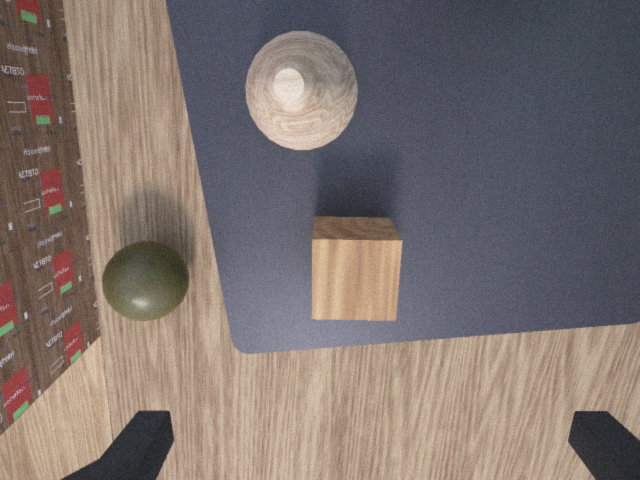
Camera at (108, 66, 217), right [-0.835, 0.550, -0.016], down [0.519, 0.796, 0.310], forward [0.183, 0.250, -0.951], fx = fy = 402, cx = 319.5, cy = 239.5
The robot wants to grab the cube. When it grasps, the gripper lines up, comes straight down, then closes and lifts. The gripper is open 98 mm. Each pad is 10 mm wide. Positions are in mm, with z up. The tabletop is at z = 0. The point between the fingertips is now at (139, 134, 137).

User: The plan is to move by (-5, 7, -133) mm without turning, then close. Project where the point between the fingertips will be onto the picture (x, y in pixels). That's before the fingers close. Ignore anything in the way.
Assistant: (359, 254)

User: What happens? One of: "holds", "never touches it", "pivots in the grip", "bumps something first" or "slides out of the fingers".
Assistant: holds

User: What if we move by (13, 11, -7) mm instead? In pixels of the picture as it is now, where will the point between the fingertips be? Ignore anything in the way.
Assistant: (346, 456)

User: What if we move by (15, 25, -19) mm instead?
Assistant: (363, 455)

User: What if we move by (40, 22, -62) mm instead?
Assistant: (301, 393)

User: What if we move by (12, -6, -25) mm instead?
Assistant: (316, 368)
